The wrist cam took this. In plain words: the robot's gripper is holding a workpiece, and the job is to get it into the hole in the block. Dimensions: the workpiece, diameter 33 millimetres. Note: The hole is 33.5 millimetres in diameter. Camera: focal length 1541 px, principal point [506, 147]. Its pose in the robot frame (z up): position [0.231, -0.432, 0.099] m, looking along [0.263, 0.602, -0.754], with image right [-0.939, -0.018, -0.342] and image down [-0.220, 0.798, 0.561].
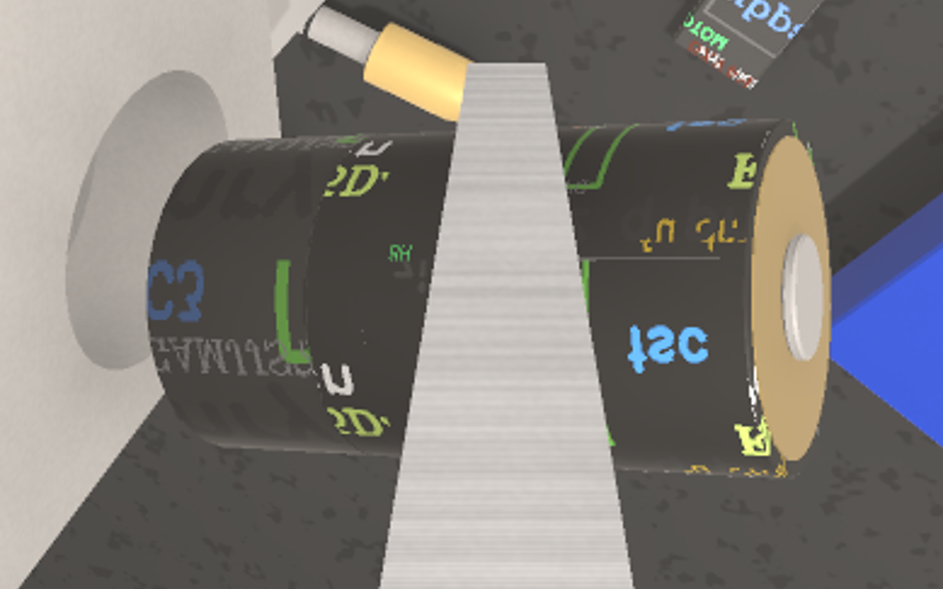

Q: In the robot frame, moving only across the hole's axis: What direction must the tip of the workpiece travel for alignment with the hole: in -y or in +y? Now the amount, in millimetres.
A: -y, 5.0 mm
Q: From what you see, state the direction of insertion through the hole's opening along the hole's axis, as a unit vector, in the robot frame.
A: [1.00, 0.02, 0.00]
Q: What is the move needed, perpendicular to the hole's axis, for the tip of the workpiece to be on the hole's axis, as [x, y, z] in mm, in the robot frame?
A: [0.1, -5.0, -2.6]
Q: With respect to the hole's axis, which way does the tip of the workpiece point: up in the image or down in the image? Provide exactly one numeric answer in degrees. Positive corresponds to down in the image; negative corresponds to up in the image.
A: 12
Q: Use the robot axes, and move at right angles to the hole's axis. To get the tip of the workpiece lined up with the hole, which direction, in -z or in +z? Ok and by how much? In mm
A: -z, 2.6 mm
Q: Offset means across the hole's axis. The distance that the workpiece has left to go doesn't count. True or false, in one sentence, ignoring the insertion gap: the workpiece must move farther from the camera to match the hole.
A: False, it must not move farther from the camera.
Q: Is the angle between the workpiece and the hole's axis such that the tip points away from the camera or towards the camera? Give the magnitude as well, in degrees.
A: Away, 10°
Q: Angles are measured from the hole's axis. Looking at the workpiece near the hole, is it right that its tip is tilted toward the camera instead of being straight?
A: No
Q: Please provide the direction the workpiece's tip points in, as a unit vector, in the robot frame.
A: [0.96, 0.29, 0.02]
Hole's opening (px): [154, 220]
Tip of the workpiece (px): [238, 292]
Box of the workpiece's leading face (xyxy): [143, 140, 317, 445]
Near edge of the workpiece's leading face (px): [144, 277]
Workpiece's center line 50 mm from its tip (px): [681, 295]
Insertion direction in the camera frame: [-0.94, -0.21, 0.27]
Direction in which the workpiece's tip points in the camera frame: [-0.91, 0.03, 0.41]
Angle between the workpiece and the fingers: 72°
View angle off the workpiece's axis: 56°
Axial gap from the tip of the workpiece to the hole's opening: 11.1 mm
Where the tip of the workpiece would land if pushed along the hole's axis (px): [148, 268]
